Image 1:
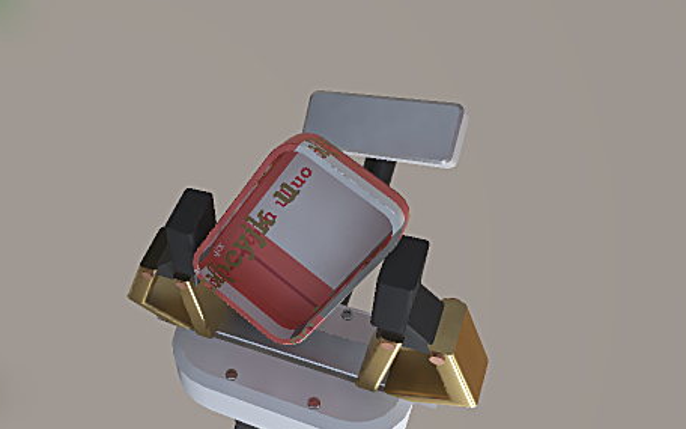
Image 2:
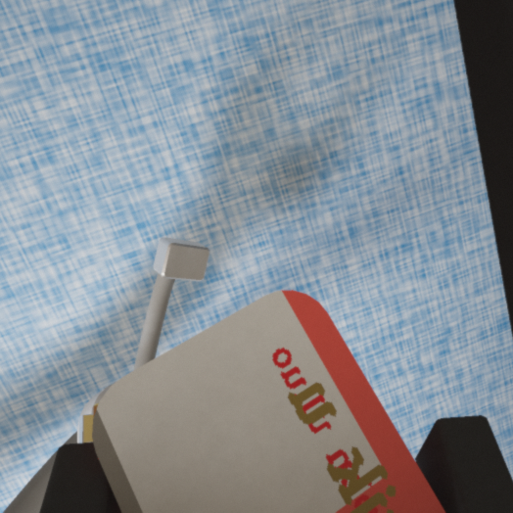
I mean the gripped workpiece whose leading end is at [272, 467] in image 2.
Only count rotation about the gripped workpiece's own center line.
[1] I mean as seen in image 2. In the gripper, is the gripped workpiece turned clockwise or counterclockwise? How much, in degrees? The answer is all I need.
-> counterclockwise, 27°

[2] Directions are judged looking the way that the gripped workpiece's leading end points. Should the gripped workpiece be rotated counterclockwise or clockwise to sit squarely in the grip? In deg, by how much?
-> clockwise, 27°

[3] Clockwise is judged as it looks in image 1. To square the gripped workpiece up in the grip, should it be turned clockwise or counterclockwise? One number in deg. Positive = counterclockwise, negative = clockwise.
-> 27

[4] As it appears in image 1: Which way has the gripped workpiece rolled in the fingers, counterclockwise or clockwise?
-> clockwise
